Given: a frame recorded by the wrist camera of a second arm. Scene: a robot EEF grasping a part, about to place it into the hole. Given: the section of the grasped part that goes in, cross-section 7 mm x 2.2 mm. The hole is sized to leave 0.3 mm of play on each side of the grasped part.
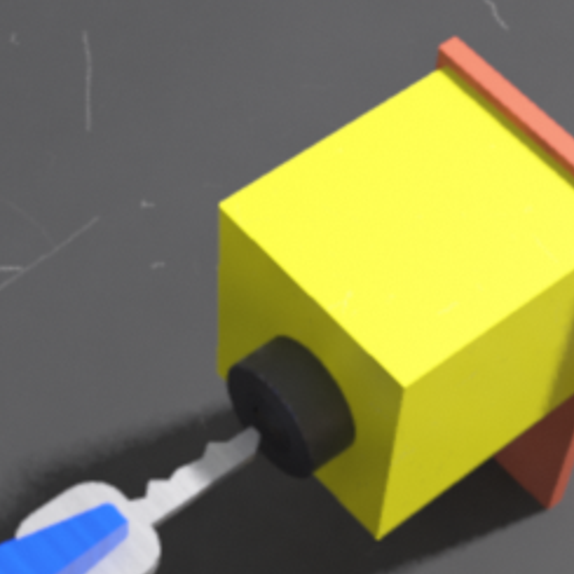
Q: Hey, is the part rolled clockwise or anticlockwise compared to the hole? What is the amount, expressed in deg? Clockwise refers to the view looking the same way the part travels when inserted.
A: Unclear from this view: somewhere between 4° clockwise and 25° anticlockwise. I'd look again from closer, or from another side.
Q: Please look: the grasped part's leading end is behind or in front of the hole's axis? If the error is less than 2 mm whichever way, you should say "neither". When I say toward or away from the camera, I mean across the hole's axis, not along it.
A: behind
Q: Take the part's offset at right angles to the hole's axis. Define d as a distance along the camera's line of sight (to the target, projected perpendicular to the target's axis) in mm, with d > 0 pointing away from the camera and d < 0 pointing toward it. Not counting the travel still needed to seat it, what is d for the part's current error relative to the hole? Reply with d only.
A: 3.0
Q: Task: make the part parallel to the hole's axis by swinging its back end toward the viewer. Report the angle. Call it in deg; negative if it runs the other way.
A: 0
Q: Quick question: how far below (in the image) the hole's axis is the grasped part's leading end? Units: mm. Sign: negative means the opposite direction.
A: 0.3
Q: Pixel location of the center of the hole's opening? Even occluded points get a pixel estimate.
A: (267, 423)
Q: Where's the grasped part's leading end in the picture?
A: (255, 433)
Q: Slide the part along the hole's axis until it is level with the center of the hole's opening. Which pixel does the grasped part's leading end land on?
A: (263, 427)
